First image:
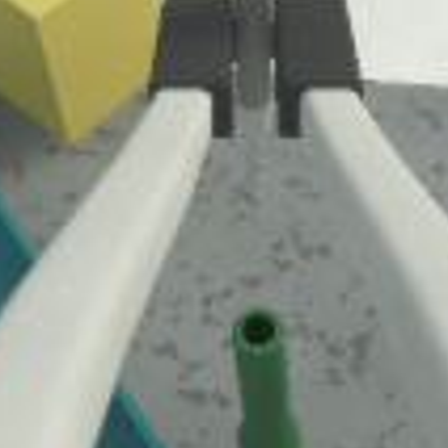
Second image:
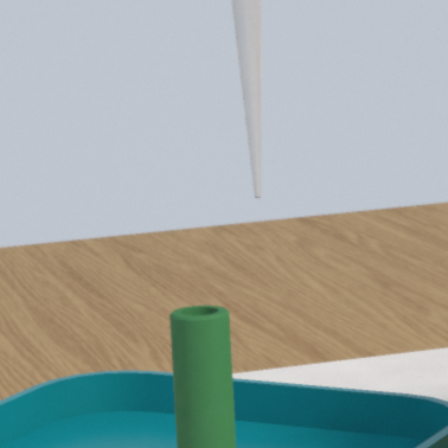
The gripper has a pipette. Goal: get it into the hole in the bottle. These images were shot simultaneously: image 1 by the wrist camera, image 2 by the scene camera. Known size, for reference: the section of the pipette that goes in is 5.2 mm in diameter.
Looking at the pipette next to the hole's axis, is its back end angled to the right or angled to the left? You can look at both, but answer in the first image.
right

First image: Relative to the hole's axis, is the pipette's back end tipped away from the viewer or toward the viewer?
toward

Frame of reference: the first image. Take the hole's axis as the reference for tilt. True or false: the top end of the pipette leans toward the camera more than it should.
True

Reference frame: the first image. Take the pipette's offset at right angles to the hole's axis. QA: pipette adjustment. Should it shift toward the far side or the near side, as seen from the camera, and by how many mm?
Near side, 12 mm

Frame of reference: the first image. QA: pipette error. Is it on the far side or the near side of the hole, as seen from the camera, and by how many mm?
Far side, 12 mm
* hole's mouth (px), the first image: x=258, y=330
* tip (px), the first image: x=252, y=221
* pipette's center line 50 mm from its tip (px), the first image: x=254, y=36
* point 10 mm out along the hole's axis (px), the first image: x=255, y=301
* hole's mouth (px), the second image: x=199, y=311
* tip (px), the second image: x=257, y=197
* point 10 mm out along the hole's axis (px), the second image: x=196, y=250
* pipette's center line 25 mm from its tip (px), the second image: x=249, y=44
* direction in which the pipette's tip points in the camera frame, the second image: [0.07, 0.96, 0.27]
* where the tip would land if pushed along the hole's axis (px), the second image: x=262, y=301
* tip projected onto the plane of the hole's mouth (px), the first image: x=257, y=273

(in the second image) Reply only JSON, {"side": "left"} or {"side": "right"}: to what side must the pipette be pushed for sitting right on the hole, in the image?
{"side": "left"}

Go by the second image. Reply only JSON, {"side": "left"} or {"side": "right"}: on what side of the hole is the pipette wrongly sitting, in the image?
{"side": "right"}

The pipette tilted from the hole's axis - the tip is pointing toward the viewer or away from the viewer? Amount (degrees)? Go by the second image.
away, 4 deg

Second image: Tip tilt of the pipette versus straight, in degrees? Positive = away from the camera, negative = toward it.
+4°
